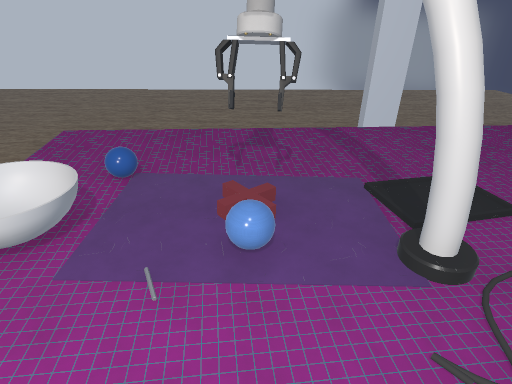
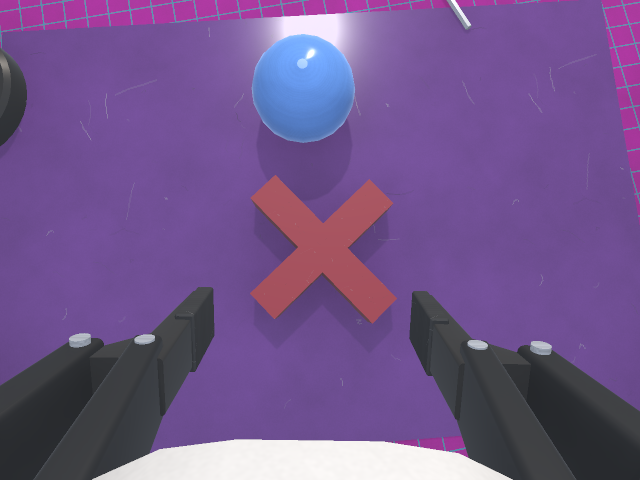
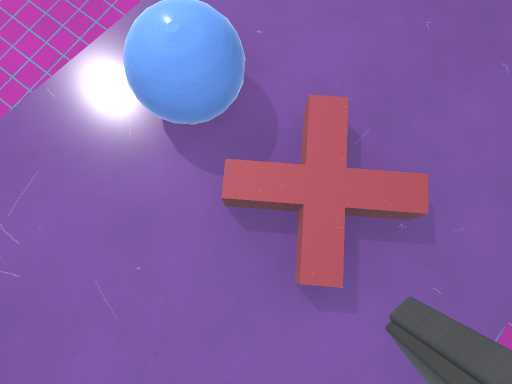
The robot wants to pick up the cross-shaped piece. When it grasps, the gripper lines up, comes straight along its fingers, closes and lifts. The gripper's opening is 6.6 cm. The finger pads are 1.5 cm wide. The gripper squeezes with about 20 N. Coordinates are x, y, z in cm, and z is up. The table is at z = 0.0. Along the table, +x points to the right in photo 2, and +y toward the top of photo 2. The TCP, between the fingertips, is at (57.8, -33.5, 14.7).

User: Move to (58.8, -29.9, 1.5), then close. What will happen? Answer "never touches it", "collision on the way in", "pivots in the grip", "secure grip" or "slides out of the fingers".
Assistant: secure grip

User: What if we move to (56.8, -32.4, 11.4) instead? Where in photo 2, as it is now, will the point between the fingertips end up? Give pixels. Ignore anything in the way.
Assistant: (288, 285)

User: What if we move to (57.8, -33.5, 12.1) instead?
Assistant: (312, 312)

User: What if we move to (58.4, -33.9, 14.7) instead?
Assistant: (330, 325)

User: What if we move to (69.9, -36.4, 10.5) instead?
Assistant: (598, 379)
